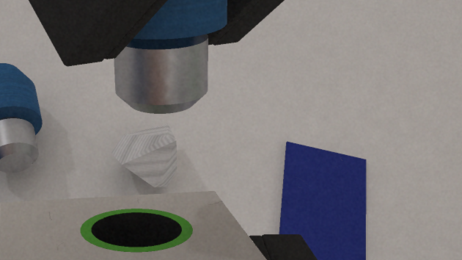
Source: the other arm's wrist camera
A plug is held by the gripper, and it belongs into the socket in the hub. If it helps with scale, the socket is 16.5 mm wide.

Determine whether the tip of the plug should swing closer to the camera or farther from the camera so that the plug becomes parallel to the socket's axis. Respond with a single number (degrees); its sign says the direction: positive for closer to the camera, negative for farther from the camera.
6
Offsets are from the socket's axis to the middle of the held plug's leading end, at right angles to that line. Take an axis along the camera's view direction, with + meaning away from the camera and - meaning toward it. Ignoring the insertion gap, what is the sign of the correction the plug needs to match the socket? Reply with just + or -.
-
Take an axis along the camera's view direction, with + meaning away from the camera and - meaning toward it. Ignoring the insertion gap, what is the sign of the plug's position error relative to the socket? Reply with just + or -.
+
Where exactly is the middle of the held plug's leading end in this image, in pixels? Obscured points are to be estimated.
(161, 102)
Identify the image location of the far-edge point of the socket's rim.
(137, 212)
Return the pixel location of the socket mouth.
(136, 229)
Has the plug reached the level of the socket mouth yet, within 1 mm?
no
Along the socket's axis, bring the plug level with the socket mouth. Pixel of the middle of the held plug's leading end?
(160, 225)
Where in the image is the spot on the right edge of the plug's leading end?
(193, 102)
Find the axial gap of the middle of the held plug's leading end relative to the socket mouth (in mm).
23.0
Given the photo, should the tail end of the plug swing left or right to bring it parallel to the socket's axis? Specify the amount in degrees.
2 degrees right
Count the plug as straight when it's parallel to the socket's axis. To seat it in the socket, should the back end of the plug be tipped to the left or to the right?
right
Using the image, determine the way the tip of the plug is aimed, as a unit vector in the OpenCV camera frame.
[0.03, 0.91, 0.42]
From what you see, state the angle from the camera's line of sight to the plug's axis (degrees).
71
